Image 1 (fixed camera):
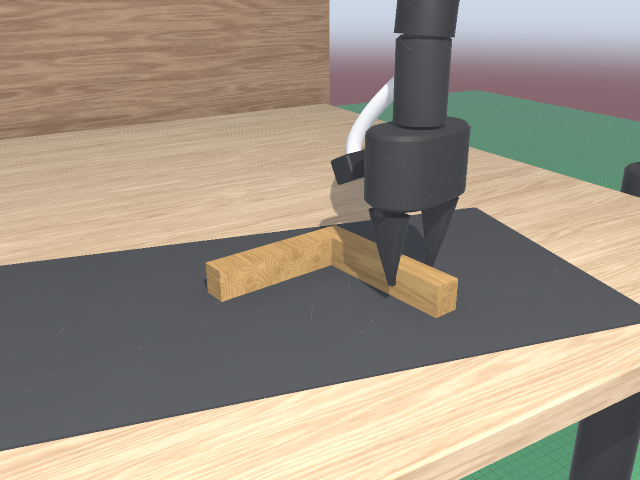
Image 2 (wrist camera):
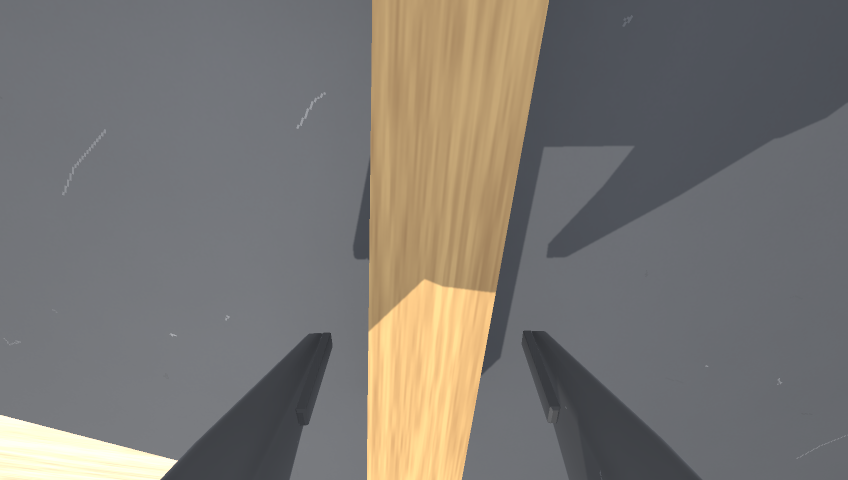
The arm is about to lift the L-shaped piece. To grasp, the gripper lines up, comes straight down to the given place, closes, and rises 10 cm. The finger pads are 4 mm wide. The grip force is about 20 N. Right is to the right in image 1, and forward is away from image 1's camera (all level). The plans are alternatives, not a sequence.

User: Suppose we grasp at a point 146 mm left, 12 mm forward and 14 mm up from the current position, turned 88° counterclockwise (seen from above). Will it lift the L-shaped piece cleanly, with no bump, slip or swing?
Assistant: No

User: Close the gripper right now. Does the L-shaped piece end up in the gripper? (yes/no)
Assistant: yes

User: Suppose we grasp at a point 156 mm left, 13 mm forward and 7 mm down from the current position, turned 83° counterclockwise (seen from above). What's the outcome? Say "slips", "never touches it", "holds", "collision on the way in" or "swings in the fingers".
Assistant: holds

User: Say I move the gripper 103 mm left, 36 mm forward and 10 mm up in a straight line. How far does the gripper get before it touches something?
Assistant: About 21 mm

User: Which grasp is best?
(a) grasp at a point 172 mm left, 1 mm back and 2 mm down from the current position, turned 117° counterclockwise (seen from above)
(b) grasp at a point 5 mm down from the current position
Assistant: (b)

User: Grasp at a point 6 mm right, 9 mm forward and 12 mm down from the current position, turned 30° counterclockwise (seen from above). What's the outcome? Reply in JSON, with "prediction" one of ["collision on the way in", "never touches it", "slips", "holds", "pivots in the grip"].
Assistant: {"prediction": "collision on the way in"}
